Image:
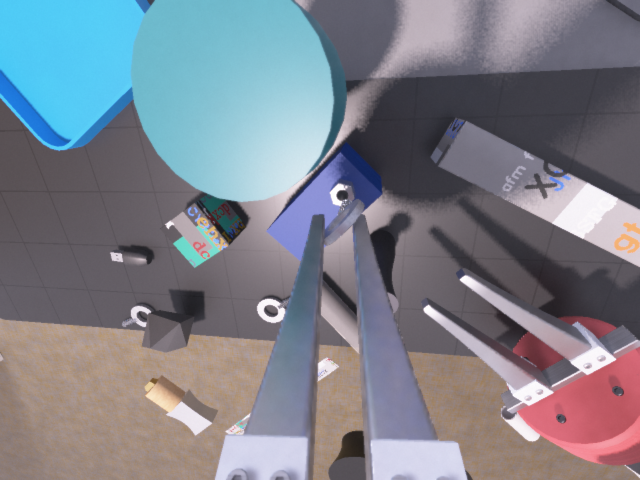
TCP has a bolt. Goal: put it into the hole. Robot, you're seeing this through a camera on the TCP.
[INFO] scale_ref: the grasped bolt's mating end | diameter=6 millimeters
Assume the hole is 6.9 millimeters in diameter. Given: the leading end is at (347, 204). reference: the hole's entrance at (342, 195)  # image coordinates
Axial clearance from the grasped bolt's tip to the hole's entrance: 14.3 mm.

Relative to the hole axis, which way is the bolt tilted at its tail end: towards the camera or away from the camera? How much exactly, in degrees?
Towards, 2°
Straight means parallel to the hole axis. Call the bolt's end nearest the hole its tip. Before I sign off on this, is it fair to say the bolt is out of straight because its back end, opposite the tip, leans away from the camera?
No
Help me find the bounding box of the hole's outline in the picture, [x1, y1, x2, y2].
[335, 189, 348, 201]
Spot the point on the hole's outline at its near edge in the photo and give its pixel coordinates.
(343, 189)
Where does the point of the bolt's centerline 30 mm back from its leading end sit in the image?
(341, 224)
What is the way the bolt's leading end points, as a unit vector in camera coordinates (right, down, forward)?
[0.16, -0.39, 0.91]
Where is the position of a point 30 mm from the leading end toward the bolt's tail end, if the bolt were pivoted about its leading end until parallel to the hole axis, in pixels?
(341, 226)
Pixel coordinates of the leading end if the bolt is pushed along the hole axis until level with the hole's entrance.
(349, 196)
